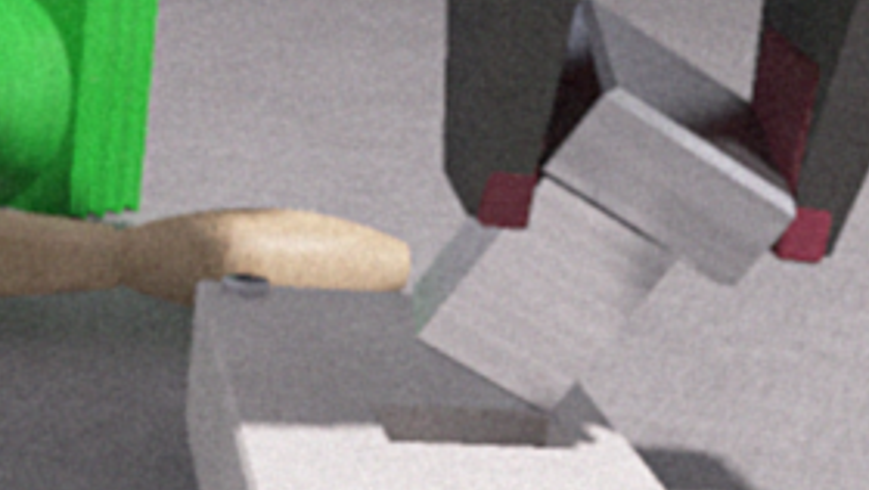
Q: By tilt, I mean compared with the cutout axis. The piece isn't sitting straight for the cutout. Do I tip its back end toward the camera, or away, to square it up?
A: Away
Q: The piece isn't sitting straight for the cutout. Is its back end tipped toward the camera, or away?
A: Toward
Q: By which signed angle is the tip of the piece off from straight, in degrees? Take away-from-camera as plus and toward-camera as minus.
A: +12°
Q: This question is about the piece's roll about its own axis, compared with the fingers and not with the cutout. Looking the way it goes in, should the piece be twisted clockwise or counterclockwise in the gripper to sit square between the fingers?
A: It should be twisted counterclockwise in the gripper.
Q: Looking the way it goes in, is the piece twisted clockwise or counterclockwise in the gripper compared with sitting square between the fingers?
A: It's twisted clockwise in the gripper.
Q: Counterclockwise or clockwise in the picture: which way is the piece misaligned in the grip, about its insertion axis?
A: clockwise
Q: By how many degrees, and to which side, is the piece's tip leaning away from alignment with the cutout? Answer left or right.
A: 30 degrees, left
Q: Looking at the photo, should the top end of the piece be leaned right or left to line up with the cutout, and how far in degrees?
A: Left, 30°
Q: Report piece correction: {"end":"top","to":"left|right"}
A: {"end":"top","to":"left"}
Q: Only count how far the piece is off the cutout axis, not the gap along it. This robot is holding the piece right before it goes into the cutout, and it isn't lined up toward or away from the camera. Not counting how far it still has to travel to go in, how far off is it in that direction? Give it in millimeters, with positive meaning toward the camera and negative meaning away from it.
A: -1.8 mm
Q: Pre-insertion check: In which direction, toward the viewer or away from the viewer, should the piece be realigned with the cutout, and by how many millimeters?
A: Toward the viewer, 1.8 mm
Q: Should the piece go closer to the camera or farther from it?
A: Closer
